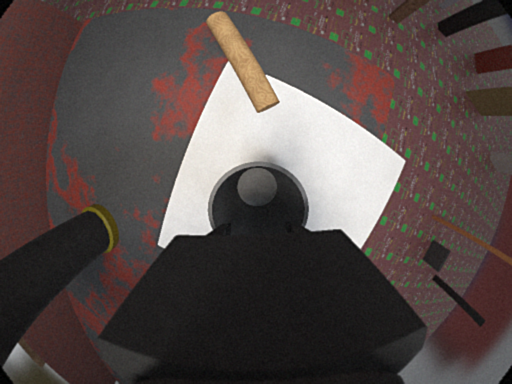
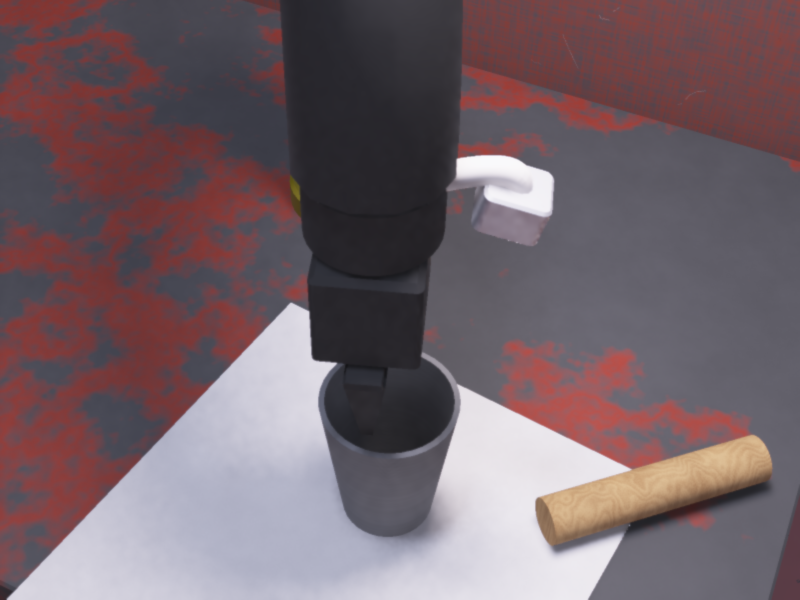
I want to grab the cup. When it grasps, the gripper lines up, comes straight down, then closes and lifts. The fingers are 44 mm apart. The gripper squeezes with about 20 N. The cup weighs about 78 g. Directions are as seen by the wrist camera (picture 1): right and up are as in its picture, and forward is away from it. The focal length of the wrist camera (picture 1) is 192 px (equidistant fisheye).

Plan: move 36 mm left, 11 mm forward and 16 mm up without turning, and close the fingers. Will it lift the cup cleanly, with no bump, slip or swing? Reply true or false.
true
